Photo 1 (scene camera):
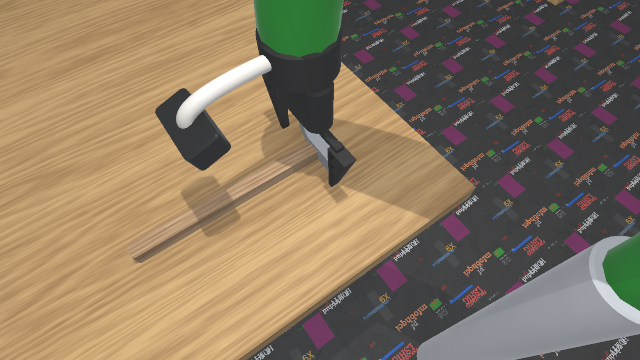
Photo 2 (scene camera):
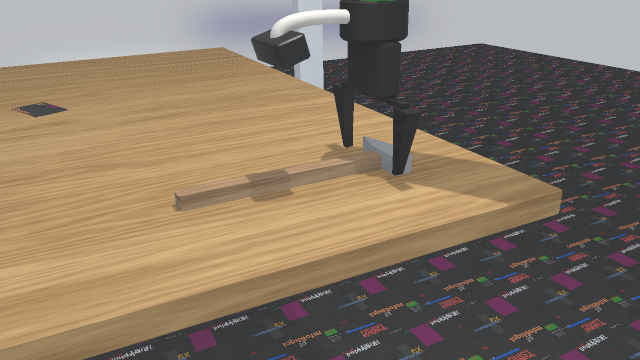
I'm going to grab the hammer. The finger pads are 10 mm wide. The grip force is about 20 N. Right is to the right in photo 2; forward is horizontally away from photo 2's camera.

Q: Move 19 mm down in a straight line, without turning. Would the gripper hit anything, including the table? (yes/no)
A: yes
